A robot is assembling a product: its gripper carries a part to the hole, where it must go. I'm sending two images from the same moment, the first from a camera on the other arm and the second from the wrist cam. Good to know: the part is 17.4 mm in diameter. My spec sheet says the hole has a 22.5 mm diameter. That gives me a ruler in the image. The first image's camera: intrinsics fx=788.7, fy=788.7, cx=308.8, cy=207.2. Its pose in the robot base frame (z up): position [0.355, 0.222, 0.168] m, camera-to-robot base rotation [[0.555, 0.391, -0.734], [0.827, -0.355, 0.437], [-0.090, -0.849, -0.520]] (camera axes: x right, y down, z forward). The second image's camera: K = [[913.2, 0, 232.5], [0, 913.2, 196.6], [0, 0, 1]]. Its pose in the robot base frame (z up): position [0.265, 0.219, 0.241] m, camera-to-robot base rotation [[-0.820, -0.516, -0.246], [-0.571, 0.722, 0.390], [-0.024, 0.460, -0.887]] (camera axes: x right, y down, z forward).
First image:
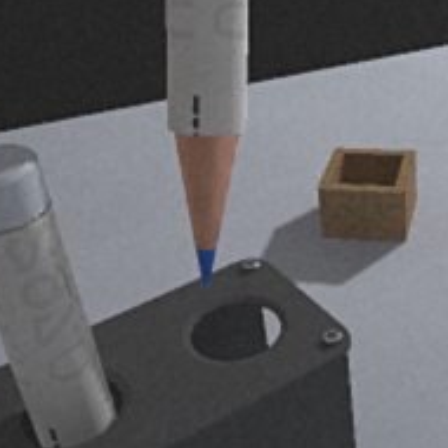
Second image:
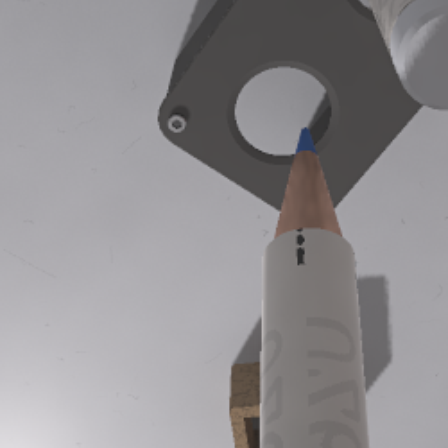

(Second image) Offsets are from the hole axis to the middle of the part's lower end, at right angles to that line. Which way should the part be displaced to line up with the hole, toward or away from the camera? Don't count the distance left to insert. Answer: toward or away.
away

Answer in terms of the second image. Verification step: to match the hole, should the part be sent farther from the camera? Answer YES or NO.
YES

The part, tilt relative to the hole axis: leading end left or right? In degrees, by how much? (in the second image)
Right, 3°

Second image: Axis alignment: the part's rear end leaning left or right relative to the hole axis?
Left

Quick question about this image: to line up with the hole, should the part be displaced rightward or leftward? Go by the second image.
It should be displaced leftward.

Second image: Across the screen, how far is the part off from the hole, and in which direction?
4.6 mm to the right

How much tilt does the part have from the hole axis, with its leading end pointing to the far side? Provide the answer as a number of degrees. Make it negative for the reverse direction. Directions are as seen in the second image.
-18
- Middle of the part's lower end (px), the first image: (205, 283)
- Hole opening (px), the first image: (234, 327)
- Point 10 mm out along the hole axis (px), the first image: (229, 295)
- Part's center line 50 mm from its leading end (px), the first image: (207, 70)
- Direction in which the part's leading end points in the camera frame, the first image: [-0.04, 0.97, 0.26]
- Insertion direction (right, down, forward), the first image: [0.09, 0.85, 0.52]
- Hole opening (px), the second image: (283, 114)
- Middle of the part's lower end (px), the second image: (305, 130)
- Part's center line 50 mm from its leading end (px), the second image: (310, 315)
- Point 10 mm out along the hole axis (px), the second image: (284, 131)
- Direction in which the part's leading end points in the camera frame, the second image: [0.04, -0.71, 0.70]
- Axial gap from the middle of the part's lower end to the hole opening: 14.6 mm
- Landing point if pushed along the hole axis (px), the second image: (302, 105)
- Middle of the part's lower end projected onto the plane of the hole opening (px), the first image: (215, 330)
